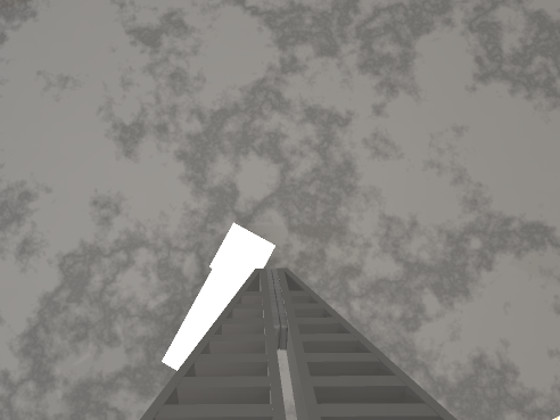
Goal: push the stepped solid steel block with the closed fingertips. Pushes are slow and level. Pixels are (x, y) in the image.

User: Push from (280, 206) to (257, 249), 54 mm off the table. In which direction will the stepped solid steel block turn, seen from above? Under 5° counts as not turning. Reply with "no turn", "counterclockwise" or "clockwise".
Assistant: no turn
